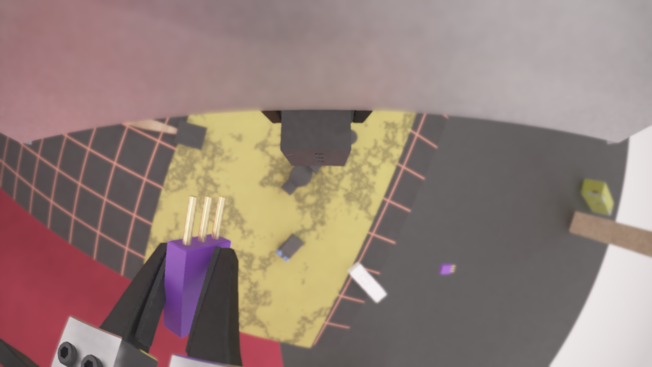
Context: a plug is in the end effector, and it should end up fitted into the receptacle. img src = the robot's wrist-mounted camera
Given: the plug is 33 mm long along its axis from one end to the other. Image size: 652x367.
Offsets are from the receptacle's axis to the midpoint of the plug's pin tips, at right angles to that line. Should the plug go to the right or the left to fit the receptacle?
It should go to the right.
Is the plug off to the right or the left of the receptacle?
It's off to the left.
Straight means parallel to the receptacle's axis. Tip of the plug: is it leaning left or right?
Right.
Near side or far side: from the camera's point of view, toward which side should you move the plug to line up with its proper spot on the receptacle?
Far side
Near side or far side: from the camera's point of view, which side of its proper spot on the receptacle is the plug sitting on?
Near side
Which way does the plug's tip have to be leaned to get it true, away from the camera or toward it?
Away
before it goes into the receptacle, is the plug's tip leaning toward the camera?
yes
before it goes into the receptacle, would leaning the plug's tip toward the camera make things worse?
yes
